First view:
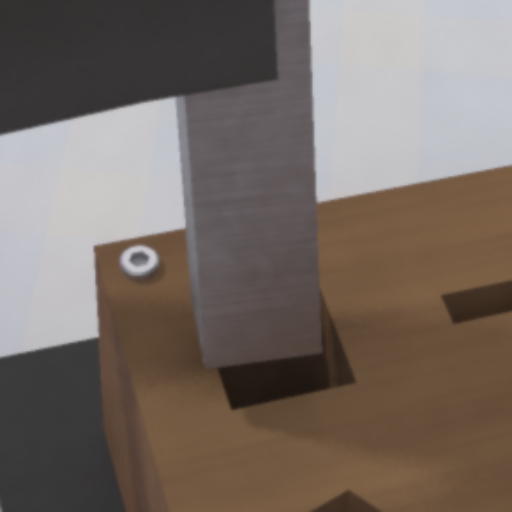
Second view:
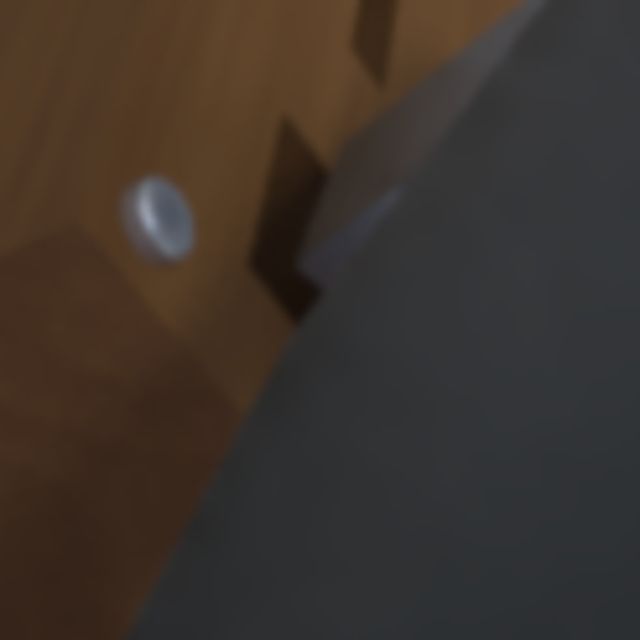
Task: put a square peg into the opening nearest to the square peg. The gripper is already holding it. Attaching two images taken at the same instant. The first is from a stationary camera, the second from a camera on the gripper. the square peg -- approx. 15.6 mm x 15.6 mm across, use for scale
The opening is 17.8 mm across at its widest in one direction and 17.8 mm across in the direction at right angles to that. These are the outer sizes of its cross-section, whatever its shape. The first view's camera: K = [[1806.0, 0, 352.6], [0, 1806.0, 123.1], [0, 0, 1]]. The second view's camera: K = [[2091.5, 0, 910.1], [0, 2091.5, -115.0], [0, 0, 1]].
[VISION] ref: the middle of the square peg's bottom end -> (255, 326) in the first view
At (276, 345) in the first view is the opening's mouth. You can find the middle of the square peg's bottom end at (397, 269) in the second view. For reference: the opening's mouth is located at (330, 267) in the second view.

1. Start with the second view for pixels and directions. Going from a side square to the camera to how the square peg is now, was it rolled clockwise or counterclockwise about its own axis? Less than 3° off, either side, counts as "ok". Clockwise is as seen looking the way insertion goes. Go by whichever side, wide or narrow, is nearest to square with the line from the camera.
counterclockwise
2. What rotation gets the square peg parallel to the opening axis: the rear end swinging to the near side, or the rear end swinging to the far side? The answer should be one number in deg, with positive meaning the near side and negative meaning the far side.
-9
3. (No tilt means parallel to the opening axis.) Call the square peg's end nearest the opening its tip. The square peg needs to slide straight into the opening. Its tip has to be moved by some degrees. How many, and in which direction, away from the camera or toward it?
9 degrees, toward the camera.
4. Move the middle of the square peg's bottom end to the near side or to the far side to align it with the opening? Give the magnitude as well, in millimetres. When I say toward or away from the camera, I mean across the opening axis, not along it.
3 mm to the far side
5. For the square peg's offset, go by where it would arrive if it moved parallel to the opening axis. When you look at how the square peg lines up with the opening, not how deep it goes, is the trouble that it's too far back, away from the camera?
No
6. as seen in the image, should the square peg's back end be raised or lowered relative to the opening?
it should be lowered.
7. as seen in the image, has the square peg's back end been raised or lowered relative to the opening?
it's been raised.
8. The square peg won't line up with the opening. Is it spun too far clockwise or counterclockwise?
It's spun 7° too far clockwise.
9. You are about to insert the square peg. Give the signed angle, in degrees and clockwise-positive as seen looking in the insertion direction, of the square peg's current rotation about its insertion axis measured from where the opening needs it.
+7°
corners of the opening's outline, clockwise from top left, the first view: (198, 309), (318, 285), (356, 382), (231, 410)
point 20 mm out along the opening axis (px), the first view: (281, 252)
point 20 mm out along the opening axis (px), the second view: (570, 166)
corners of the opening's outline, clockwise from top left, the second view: (283, 110), (402, 268), (379, 429), (246, 265)
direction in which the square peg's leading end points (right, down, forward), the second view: [-0.77, 0.59, 0.24]
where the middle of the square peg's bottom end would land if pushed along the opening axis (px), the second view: (326, 299)
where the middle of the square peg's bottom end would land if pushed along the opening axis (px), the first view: (254, 352)
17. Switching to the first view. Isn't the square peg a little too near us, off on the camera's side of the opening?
Yes
